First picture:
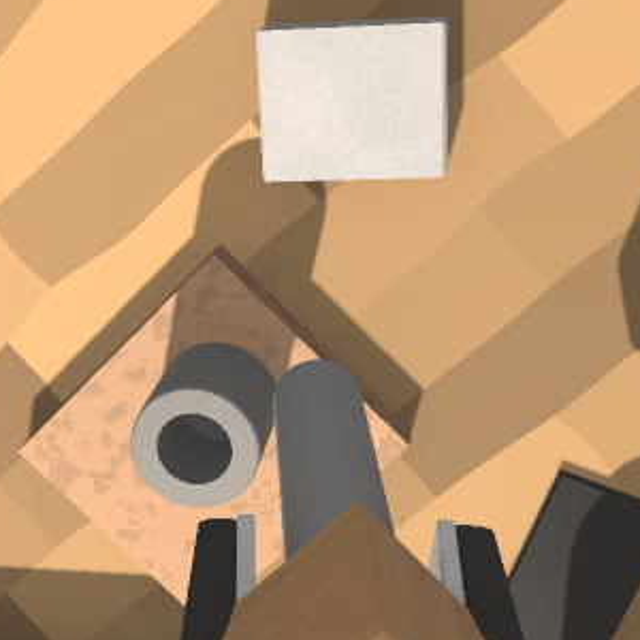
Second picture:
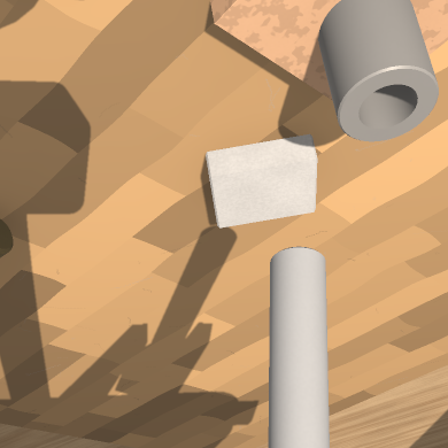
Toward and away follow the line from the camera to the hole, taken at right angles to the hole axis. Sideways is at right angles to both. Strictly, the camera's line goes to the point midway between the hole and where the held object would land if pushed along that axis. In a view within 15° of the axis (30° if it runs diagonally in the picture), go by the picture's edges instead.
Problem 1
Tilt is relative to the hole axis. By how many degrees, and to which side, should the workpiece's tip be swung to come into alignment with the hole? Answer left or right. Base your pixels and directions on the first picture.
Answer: 9 degrees, right

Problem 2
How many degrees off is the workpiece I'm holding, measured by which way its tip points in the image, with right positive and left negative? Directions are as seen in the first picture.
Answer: -9°

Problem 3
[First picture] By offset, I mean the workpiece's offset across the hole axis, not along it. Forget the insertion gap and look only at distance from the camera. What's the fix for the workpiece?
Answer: Move it away from the camera.

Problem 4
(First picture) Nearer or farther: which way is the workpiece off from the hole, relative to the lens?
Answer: Nearer

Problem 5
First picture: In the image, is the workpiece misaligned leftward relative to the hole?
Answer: No

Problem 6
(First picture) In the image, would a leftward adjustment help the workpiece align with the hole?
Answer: Yes

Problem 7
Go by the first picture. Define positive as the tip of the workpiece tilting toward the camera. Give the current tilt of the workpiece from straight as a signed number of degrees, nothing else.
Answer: -4

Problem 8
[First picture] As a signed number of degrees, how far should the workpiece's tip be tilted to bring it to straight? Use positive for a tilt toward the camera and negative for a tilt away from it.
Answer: +4°
